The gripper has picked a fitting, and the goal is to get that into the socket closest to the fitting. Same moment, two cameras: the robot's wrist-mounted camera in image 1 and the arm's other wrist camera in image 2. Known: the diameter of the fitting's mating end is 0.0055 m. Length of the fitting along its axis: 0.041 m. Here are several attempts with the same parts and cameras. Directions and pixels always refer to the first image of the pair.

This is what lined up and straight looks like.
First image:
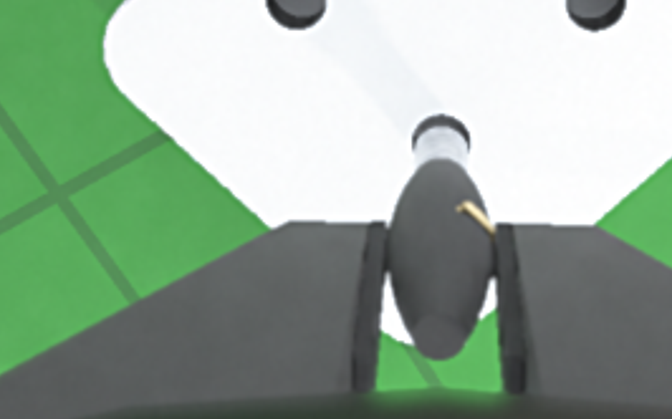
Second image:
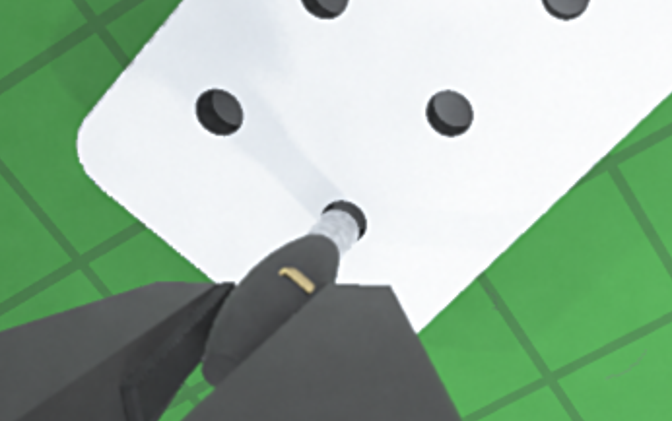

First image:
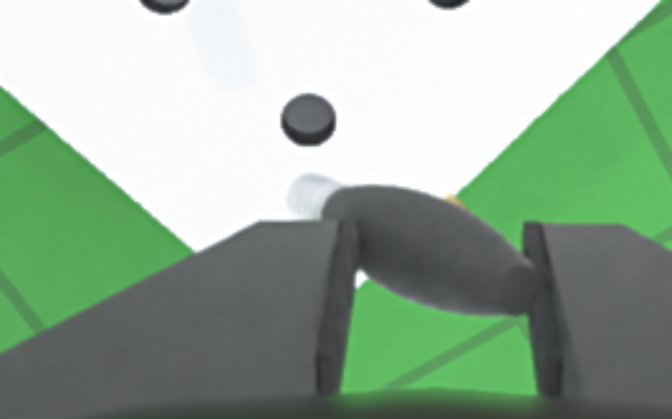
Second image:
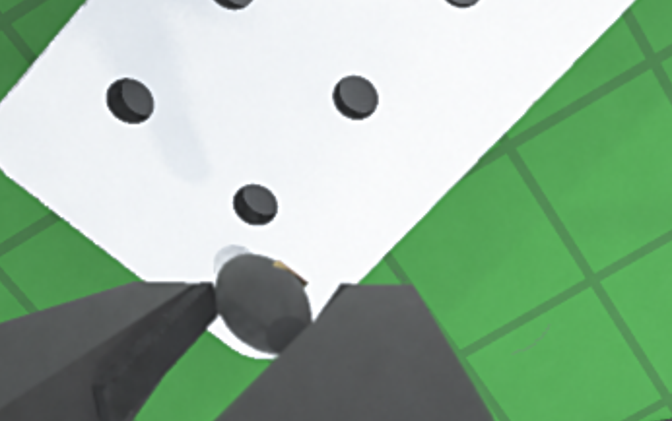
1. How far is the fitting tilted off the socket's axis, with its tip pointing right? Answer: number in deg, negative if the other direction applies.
-22.0
